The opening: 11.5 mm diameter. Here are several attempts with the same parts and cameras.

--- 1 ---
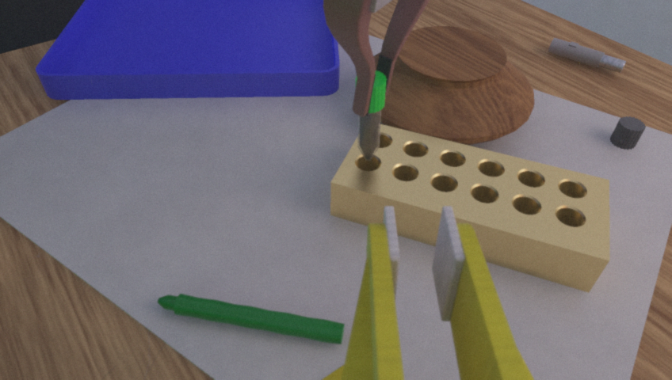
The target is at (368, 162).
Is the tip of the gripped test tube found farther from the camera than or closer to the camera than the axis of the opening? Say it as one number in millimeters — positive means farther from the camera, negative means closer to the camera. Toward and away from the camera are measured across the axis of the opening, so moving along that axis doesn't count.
2

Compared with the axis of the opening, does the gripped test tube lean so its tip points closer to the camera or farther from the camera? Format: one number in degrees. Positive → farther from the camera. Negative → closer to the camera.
4.0

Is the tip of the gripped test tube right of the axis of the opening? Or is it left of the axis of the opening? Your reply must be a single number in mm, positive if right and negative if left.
0

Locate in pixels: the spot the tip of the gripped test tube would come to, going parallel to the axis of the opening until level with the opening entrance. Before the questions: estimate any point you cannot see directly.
(367, 159)

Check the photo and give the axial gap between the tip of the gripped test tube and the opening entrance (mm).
0

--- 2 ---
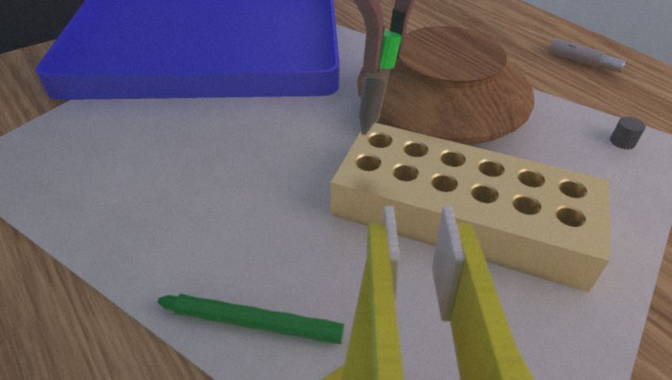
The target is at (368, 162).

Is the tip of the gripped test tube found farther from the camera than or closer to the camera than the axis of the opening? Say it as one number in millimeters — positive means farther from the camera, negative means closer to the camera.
2

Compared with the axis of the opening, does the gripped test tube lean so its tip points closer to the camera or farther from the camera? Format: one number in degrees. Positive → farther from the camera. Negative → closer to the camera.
-15.6

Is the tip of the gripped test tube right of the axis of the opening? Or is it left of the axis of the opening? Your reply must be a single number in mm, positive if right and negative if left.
-3

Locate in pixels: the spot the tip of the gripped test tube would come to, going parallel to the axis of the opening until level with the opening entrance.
(362, 159)

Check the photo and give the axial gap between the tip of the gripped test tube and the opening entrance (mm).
15

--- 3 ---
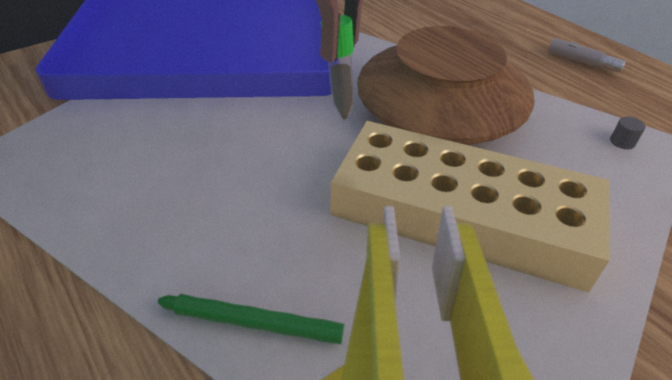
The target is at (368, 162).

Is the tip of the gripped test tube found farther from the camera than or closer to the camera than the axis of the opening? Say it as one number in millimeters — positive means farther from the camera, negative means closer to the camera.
7

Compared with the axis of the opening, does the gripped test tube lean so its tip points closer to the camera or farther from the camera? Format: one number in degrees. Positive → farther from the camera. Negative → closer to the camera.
-3.6

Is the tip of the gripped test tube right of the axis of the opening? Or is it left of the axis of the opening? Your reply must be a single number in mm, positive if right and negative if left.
-12

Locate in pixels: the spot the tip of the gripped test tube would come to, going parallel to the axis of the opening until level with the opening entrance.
(343, 151)

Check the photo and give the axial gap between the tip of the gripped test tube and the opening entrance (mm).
20

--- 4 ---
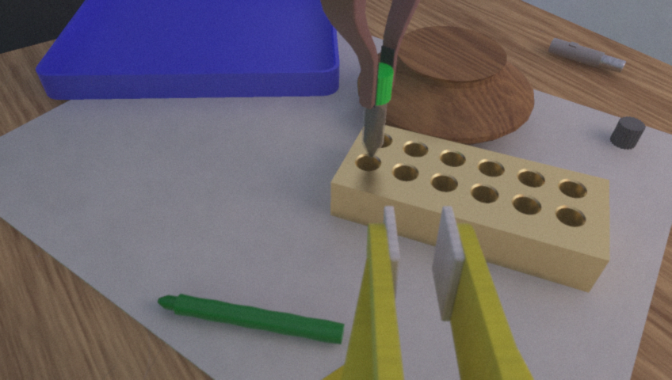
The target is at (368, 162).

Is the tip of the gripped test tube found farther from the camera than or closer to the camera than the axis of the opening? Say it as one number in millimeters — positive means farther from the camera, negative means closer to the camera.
1

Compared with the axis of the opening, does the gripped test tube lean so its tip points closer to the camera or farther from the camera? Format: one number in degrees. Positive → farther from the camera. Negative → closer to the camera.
0.0

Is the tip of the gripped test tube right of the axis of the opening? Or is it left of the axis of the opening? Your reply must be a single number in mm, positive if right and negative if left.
1

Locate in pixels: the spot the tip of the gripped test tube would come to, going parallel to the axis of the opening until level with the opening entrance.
(370, 161)

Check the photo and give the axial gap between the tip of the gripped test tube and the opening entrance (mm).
3

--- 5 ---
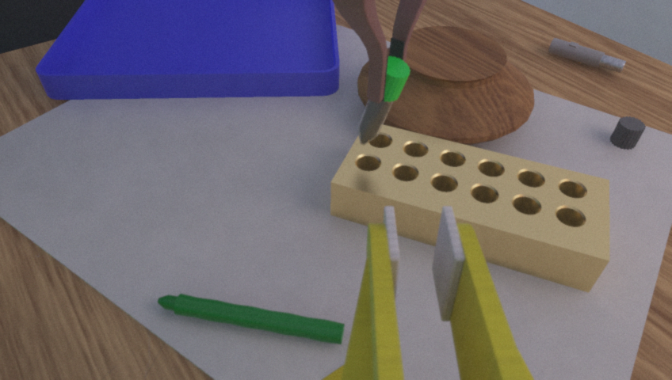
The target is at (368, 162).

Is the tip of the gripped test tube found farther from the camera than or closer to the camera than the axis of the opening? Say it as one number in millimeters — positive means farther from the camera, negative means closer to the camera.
2

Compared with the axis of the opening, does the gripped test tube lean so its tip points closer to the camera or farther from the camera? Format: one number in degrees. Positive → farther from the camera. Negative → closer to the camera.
8.1

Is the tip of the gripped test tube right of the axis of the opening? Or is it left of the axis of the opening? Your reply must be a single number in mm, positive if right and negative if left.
-3

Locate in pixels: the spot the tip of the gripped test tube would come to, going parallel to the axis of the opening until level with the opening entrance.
(361, 158)

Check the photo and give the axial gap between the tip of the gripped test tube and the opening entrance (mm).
10
